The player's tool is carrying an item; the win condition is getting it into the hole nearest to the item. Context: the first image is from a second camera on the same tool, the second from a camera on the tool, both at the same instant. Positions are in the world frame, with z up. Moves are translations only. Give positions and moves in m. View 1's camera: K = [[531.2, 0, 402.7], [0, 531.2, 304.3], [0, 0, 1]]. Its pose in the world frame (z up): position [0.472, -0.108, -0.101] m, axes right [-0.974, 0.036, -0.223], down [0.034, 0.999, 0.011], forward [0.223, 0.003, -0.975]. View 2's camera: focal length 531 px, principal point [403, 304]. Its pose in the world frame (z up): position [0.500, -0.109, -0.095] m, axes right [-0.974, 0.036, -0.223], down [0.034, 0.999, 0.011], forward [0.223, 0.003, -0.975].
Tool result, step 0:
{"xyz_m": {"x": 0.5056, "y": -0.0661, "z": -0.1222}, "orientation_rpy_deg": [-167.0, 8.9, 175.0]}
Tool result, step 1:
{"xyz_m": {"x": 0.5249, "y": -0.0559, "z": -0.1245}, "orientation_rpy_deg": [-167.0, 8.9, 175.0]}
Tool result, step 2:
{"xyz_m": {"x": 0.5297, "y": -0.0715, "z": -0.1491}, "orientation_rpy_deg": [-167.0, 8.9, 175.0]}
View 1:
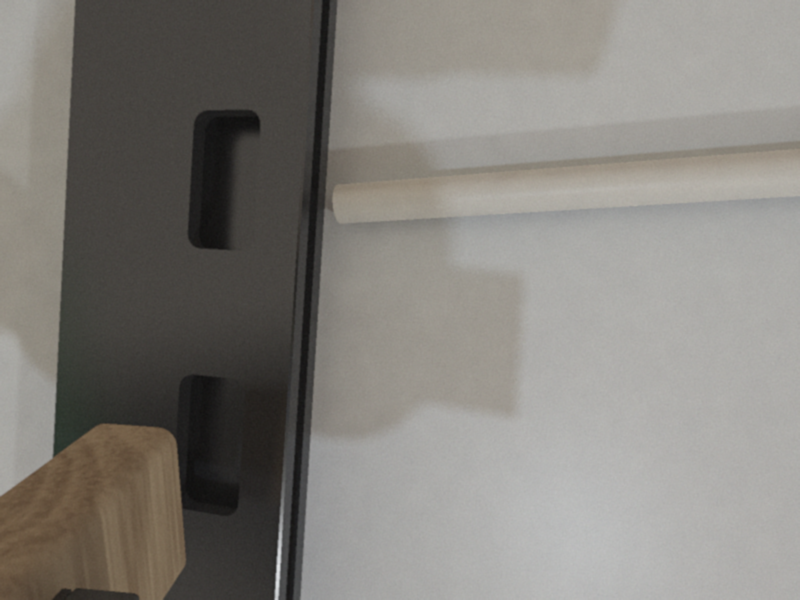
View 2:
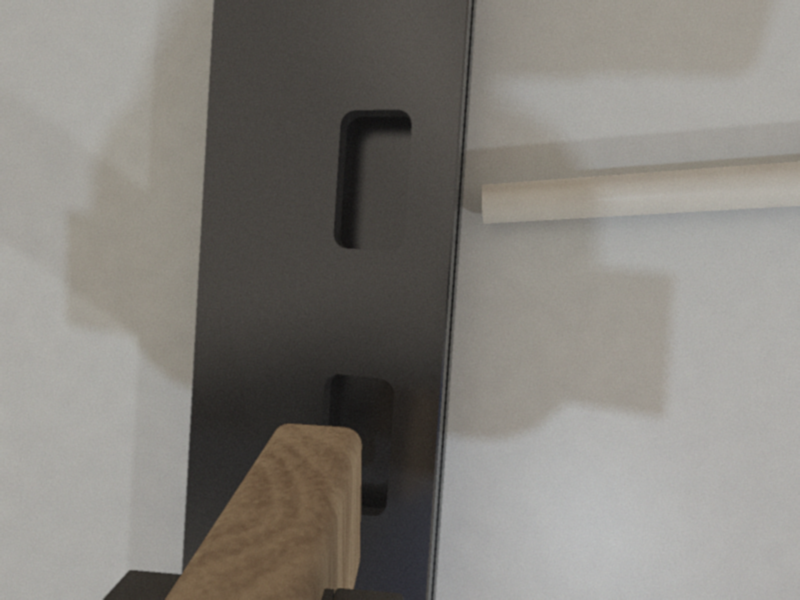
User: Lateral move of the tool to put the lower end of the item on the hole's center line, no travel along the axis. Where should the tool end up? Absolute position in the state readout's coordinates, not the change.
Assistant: {"x": 0.5295, "y": -0.0754, "z": -0.1491}
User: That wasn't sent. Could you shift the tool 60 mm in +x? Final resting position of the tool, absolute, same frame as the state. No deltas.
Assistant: {"x": 0.5897, "y": -0.0715, "z": -0.1491}
